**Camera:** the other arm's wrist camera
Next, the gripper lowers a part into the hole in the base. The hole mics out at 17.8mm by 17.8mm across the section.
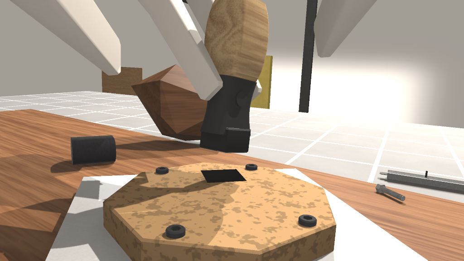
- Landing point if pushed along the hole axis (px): x=222, y=176
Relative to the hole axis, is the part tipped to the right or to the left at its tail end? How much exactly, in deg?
4° right
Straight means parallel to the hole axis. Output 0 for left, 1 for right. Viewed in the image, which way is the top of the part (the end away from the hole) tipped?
1
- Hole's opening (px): x=222, y=175
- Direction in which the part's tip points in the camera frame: [-0.12, 0.99, 0.04]
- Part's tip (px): x=223, y=150
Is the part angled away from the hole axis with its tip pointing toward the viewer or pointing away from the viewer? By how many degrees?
8° toward
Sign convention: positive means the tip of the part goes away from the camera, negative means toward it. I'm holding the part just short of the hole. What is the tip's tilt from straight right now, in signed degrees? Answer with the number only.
-8
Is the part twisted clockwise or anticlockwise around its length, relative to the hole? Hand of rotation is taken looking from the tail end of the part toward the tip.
Anticlockwise
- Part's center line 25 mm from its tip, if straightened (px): x=226, y=94
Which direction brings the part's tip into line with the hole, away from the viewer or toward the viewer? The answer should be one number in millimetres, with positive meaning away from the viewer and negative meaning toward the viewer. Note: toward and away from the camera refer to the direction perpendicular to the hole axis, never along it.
1.9
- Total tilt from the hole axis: 9°
